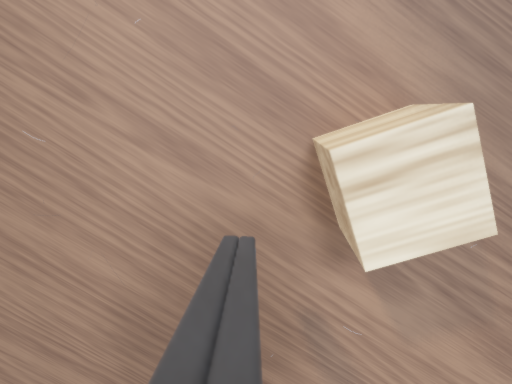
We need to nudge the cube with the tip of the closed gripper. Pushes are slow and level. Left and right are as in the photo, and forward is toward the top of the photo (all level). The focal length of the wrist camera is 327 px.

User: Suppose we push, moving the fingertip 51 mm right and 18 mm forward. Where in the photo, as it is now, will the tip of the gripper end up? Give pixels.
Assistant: (378, 197)

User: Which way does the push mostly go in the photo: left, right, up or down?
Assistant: right

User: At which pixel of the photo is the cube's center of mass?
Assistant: (390, 179)

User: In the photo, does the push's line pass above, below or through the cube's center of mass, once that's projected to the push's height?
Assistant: Through it

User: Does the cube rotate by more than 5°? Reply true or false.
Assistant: false
